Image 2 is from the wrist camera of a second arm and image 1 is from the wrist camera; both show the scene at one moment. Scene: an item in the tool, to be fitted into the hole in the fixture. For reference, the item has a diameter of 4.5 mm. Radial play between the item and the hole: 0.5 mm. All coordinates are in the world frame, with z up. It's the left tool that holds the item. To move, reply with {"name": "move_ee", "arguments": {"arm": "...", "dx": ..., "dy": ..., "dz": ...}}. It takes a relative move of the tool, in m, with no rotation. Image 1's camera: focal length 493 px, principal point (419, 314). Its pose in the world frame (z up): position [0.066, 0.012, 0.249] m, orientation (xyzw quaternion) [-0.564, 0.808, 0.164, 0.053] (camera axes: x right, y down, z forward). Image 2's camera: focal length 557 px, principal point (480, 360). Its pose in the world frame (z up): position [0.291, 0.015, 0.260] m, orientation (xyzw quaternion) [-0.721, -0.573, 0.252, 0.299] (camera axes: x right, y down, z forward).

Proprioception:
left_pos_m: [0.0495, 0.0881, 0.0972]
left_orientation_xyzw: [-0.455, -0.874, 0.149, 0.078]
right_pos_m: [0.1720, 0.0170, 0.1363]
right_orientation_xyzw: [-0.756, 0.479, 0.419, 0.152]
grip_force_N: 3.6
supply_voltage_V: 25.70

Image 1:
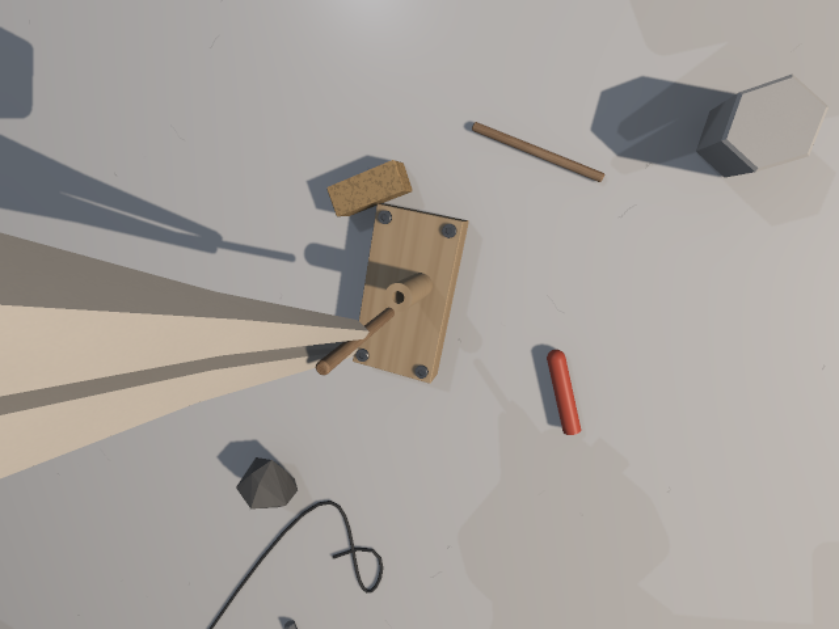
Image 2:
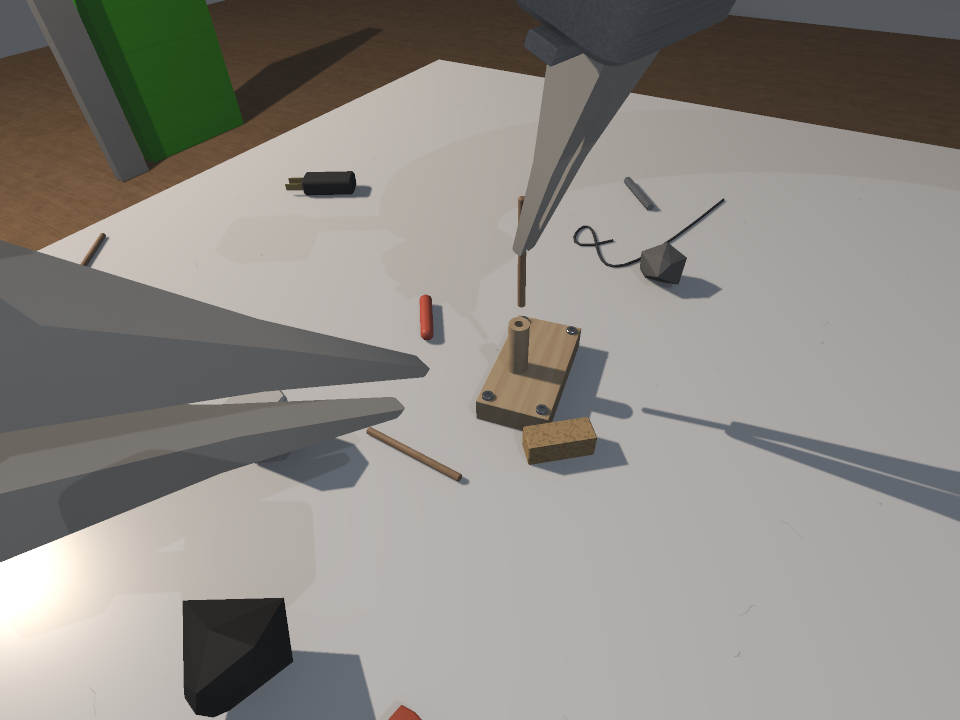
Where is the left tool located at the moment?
[0.0495, 0.0881, 0.0972]
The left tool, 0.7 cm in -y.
{"name": "move_ee", "arguments": {"arm": "left", "dx": 0.0000, "dy": -0.0070, "dz": 0.0000}}
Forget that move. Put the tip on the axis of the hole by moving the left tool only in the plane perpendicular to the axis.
{"name": "move_ee", "arguments": {"arm": "left", "dx": 0.0041, "dy": -0.0022, "dz": 0.0000}}
